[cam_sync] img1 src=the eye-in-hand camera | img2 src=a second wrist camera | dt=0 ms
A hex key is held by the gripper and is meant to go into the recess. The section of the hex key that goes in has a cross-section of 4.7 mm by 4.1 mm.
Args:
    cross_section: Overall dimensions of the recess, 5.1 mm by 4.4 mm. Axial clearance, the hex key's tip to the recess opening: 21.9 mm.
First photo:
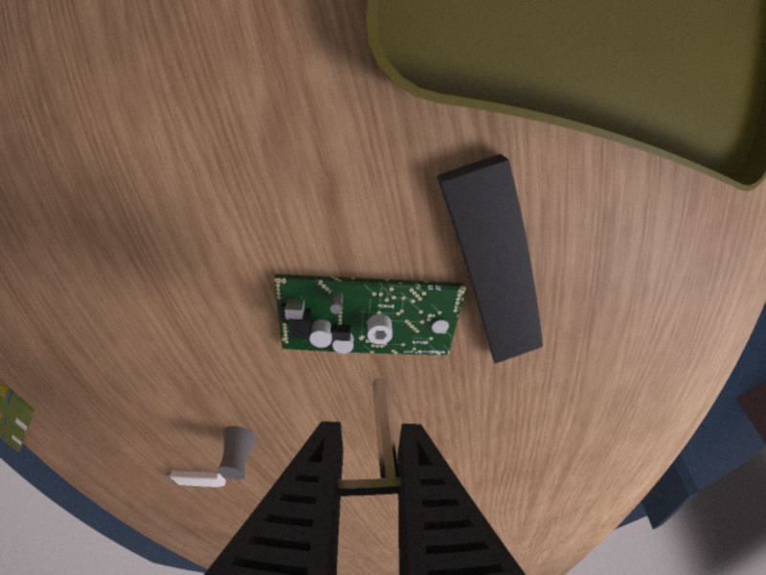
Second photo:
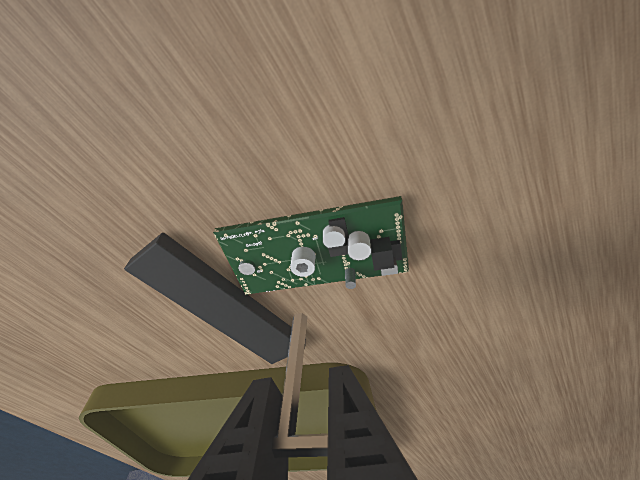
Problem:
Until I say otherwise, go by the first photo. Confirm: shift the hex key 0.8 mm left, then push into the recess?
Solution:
No. That move goes the wrong way. Swing the hex key's rear end 3° left and 2° away from the camera, pivoting on its tip. Twist it 3° clockwise, as seen from its rear end. Move the hex key 0.8 mm right. Then guide it straight in.
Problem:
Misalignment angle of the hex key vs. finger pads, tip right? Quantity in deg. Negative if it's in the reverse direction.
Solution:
-5
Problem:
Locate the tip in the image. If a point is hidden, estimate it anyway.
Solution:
(379, 382)
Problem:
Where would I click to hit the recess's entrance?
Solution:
(380, 335)
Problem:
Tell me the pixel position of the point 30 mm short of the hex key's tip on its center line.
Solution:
(388, 465)
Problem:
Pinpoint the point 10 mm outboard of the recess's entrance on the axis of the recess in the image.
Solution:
(380, 355)
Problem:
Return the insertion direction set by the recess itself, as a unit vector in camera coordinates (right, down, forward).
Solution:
[-0.04, -0.56, 0.82]
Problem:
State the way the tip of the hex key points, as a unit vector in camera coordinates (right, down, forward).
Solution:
[-0.08, -0.53, 0.85]
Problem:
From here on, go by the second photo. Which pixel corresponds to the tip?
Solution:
(300, 316)
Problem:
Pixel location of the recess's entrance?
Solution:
(302, 267)
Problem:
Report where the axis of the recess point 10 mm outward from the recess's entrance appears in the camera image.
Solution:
(300, 288)
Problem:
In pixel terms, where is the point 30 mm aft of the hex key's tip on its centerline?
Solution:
(288, 418)
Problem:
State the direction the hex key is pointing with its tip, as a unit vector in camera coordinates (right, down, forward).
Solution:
[0.06, -0.67, 0.74]
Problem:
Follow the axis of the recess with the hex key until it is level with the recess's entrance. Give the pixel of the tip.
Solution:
(304, 267)
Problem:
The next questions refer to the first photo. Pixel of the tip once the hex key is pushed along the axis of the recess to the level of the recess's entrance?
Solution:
(377, 335)
